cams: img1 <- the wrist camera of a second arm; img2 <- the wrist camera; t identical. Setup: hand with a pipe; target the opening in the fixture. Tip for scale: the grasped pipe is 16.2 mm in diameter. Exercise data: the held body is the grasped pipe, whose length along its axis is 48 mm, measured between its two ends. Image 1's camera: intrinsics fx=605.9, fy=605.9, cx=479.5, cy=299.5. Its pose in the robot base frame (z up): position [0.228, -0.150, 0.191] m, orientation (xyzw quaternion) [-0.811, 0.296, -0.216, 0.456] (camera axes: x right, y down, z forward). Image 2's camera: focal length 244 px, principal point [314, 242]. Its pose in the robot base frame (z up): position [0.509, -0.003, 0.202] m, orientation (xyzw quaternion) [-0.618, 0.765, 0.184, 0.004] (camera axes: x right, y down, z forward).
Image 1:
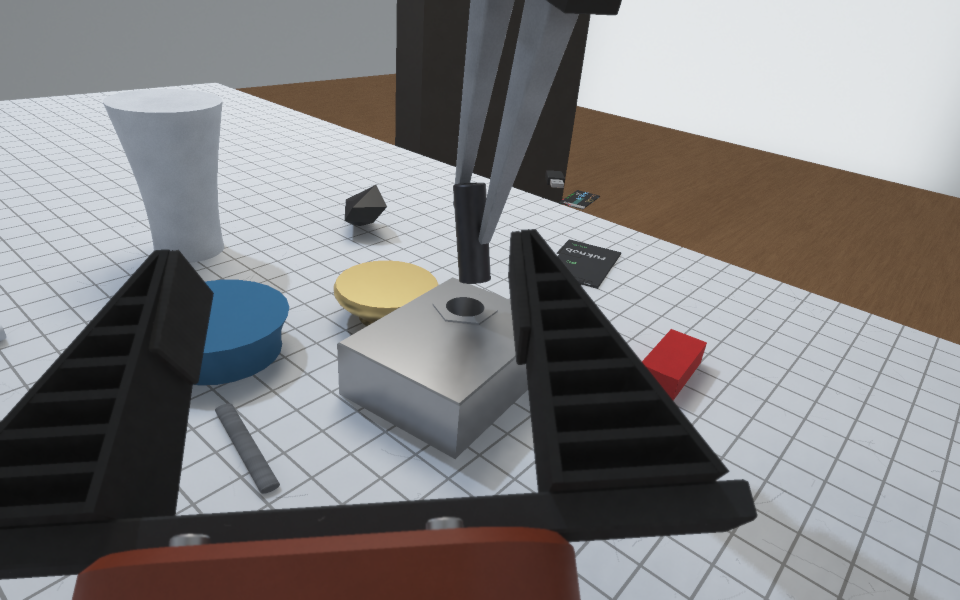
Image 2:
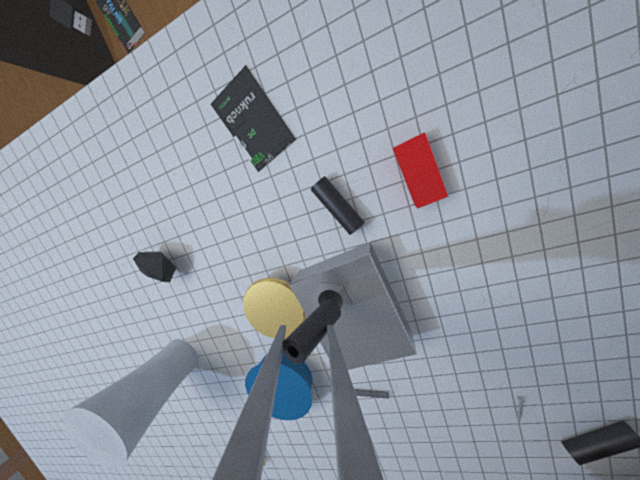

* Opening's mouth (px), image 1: [465, 306]
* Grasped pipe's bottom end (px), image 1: [475, 280]
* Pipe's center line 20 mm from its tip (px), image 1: [472, 241]
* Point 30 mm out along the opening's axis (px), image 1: [469, 254]
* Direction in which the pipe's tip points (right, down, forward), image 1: [0.05, 0.96, 0.27]
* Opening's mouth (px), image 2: [330, 301]
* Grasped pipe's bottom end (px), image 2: [330, 310]
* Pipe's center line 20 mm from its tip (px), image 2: [317, 324]
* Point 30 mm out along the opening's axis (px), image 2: [322, 323]
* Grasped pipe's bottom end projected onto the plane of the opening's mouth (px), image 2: [334, 298]
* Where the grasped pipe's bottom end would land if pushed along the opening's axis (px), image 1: [472, 308]
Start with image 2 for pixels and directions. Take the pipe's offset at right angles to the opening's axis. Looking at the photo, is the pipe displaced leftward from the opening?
No
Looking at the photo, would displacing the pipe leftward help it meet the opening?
Yes
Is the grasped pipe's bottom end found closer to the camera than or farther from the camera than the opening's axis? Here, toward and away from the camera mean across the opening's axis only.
Closer
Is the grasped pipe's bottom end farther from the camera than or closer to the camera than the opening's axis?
Closer
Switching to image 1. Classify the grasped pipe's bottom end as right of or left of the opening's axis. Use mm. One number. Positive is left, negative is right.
-4
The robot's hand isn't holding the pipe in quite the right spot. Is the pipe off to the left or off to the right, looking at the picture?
It's off to the right.
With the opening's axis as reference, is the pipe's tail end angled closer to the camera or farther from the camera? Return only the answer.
Farther
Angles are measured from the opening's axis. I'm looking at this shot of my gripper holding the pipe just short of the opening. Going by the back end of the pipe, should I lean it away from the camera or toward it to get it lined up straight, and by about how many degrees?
Toward the camera, 14°
